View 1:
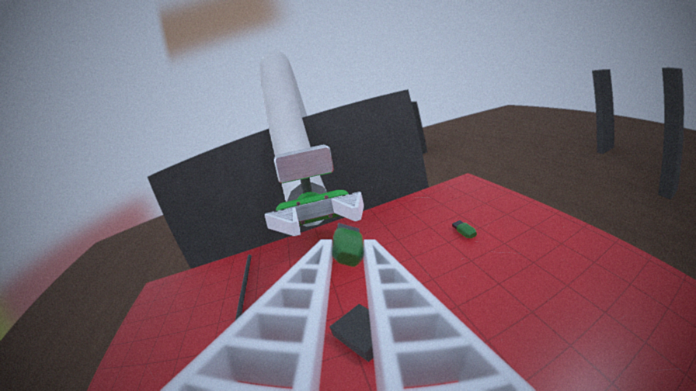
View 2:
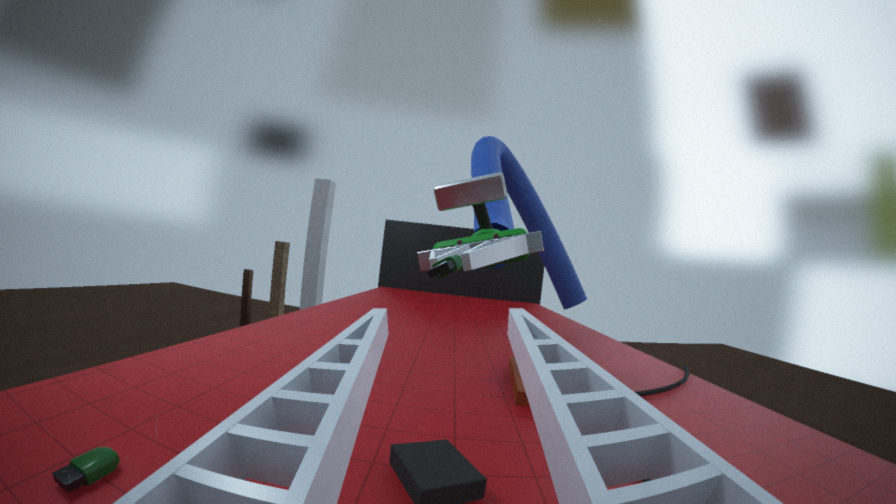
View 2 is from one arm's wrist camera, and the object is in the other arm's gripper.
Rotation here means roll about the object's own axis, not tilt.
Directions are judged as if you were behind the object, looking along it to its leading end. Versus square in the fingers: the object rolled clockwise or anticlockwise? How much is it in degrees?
16° clockwise
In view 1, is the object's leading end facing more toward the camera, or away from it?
away
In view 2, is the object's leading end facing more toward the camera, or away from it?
toward
